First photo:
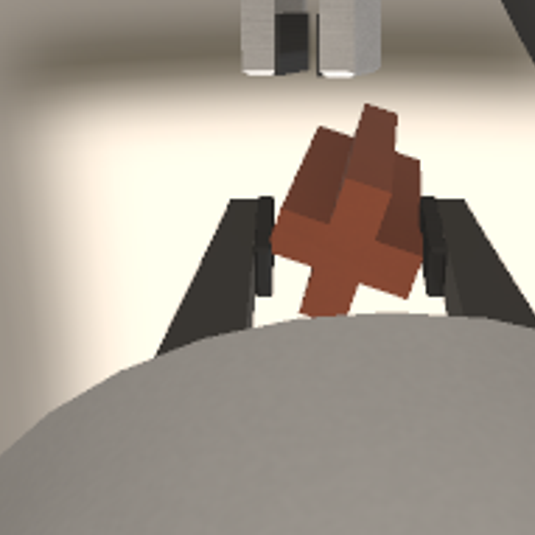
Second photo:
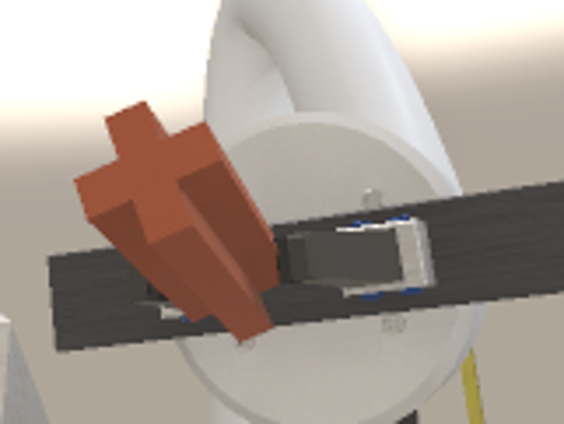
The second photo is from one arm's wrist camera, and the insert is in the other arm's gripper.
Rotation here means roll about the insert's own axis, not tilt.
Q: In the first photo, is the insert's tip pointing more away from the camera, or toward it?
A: away
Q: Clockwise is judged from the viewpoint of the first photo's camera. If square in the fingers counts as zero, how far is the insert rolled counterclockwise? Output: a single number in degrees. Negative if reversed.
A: -18
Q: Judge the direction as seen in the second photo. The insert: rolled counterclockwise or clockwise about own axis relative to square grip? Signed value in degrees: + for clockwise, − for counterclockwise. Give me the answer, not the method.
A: -18
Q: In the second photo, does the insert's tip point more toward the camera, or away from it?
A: toward
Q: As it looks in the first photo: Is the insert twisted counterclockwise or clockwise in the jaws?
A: clockwise
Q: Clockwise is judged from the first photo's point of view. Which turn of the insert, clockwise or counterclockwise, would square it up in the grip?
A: counterclockwise
